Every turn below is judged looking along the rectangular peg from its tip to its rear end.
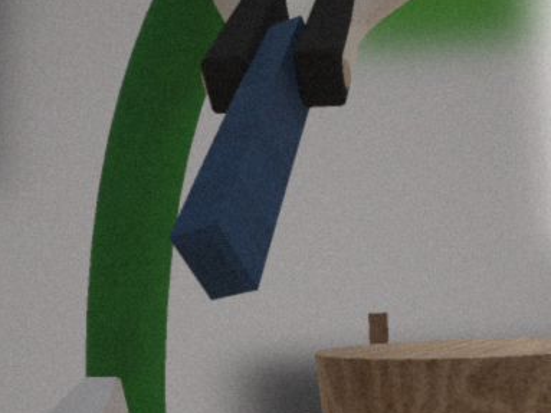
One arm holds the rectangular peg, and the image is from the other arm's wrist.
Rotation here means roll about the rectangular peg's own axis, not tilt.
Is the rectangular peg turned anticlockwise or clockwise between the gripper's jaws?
Anticlockwise
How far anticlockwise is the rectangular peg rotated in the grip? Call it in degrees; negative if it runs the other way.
14.9
